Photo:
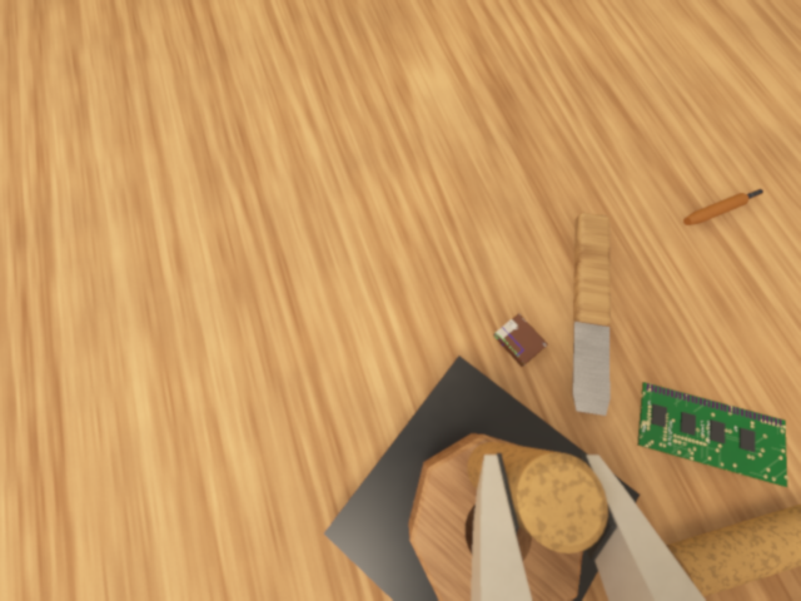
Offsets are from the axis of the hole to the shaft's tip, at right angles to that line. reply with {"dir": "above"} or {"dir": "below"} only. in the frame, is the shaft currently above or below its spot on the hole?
{"dir": "above"}

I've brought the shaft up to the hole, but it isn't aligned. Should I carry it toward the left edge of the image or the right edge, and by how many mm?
The right edge, 0.8 mm

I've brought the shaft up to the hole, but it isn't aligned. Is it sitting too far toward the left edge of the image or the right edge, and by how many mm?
The left edge, 0.8 mm

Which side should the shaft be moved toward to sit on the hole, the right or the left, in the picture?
right
